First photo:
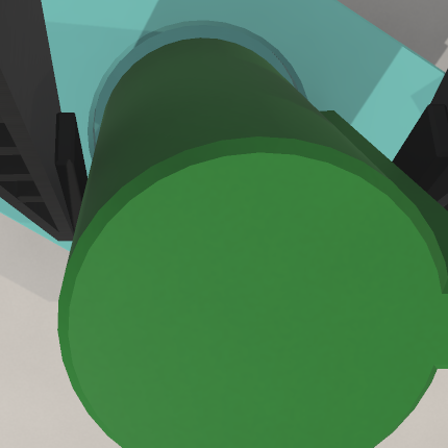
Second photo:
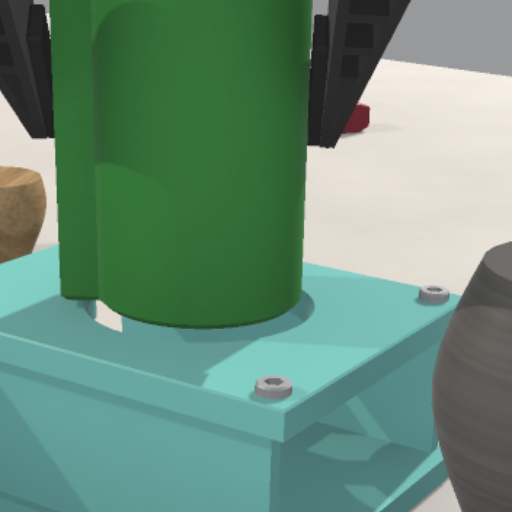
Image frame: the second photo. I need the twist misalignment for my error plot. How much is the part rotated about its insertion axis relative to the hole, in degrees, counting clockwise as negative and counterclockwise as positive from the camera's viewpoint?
33°
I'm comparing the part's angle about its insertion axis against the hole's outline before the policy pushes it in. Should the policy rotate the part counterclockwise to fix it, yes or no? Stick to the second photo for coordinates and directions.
No.
